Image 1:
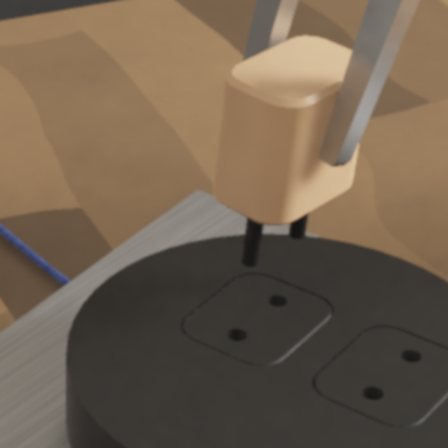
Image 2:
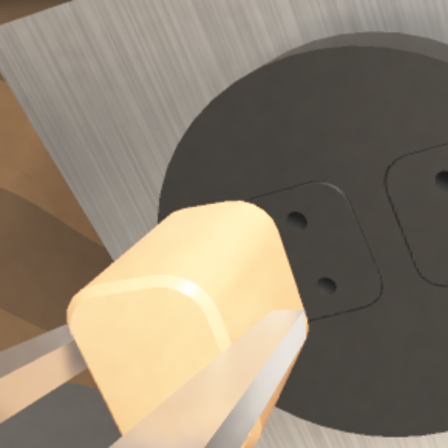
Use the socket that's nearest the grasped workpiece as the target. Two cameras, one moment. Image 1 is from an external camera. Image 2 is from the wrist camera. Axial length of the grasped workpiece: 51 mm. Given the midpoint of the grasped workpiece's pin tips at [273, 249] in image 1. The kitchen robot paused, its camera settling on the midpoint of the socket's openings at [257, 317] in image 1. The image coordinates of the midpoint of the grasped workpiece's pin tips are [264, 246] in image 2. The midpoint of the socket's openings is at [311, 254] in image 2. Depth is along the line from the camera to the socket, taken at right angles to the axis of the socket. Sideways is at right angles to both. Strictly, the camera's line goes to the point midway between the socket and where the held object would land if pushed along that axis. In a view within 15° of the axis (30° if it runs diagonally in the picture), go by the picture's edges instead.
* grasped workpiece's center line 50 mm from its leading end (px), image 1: [299, 70]
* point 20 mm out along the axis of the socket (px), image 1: [263, 251]
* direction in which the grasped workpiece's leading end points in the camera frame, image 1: [-0.03, 0.79, 0.62]
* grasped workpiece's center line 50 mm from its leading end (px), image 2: [167, 377]
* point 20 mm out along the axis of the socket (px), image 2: [287, 295]
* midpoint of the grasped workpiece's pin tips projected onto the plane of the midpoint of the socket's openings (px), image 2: [283, 221]
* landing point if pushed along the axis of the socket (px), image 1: [268, 295]
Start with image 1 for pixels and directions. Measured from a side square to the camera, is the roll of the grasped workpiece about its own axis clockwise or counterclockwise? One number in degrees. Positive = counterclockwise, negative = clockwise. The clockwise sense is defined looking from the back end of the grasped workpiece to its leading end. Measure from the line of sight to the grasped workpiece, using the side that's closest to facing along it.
-34
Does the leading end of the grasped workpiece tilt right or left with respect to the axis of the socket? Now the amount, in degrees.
left, 2°
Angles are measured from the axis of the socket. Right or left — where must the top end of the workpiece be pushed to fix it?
It must be pushed to the left.
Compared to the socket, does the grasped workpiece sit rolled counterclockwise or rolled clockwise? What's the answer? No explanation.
clockwise
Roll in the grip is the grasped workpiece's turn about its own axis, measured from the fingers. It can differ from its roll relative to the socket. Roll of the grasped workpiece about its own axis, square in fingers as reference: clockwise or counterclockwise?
counterclockwise
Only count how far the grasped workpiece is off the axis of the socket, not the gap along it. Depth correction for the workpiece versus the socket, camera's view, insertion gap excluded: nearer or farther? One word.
nearer
